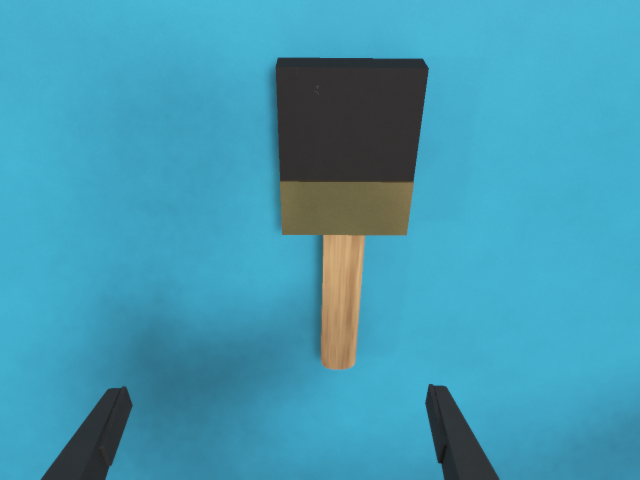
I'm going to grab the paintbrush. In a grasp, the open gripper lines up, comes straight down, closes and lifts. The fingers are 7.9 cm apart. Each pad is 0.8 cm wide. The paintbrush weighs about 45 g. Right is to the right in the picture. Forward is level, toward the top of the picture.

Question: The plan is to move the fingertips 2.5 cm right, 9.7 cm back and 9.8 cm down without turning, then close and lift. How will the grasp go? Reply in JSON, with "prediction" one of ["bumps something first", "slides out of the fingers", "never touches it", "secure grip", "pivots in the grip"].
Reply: {"prediction": "secure grip"}

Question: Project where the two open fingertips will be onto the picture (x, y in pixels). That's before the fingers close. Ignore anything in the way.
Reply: (270, 357) and (417, 356)

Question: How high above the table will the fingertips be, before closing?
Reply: 0.7 cm

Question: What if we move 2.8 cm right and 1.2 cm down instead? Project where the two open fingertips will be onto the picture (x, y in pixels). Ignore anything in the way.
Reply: (239, 361) and (516, 359)

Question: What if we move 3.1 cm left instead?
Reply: (12, 396) and (310, 394)
